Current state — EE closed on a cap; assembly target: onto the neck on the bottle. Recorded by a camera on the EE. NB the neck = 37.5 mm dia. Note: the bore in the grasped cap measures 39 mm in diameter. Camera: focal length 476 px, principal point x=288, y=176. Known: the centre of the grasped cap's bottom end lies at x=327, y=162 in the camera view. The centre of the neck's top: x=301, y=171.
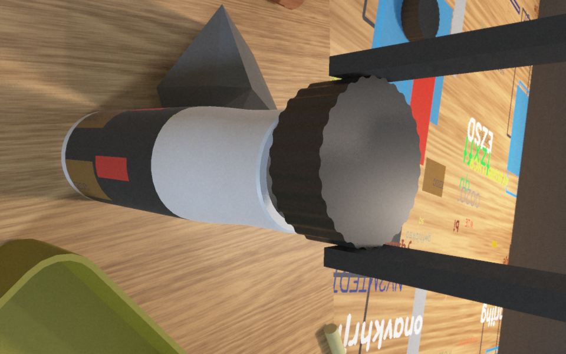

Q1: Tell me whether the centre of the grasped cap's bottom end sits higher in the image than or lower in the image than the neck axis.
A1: higher
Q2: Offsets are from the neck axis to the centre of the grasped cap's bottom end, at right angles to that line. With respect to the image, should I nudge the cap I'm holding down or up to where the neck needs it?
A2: down
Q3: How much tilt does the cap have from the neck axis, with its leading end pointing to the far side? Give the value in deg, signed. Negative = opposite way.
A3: 4
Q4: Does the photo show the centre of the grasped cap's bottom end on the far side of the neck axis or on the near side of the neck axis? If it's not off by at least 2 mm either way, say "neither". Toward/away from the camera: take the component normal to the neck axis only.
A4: near side
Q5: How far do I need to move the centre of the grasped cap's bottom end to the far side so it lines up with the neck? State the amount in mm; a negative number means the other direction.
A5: 4
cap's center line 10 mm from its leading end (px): x=356, y=162
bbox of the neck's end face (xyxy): [259, 111, 336, 230]
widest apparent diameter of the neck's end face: 119 px
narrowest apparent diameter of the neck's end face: 76 px
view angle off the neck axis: 51 degrees
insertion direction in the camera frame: [-0.75, -0.07, 0.65]
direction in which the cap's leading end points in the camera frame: [-0.70, -0.04, 0.71]
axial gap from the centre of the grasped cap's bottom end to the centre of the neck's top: 12 mm
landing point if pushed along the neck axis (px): x=293, y=160
